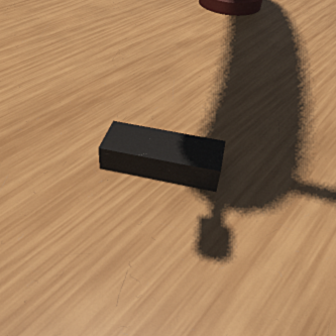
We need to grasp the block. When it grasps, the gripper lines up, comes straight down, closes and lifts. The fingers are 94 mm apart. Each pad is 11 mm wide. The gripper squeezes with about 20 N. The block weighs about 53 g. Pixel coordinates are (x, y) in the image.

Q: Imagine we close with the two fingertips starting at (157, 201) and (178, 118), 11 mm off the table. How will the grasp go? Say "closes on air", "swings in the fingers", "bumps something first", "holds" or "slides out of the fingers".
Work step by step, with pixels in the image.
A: Way in: clear.
The fingers overlap it by 9 mm from their tips.
Width at the pads: 34 mm
Once gripped, the pads press on it head-on.
Weight: about 53 g
Center of mass: (162, 154), 5 mm horizontally from the middle of where it's gripped
The pads can hold that.
Answer: holds
